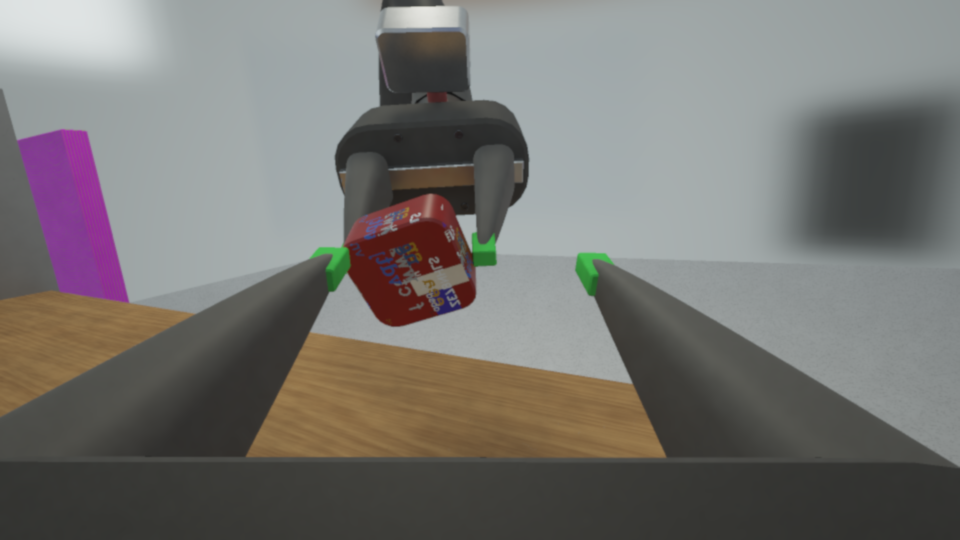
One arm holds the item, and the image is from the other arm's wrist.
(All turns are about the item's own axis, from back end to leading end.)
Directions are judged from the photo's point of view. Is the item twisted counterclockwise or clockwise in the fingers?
Counterclockwise
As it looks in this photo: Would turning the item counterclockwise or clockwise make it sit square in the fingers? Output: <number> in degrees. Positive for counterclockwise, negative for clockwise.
-16
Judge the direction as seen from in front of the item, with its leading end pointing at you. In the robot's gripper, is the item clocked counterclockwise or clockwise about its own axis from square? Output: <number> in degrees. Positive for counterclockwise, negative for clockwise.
16
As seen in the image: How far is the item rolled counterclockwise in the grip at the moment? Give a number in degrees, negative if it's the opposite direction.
16
